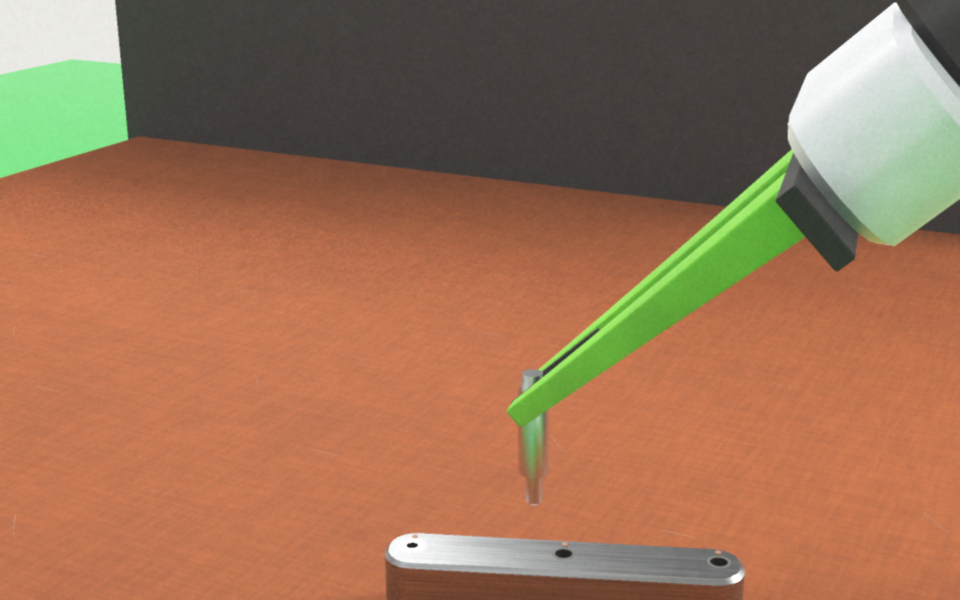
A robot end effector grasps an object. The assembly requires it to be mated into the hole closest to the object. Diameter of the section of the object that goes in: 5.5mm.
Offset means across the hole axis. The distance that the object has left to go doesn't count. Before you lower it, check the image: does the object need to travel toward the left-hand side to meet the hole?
No
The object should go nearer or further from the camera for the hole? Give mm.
Further, 3.3 mm.
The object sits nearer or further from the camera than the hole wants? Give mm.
Nearer, 3.3 mm.
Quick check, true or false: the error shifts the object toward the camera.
True
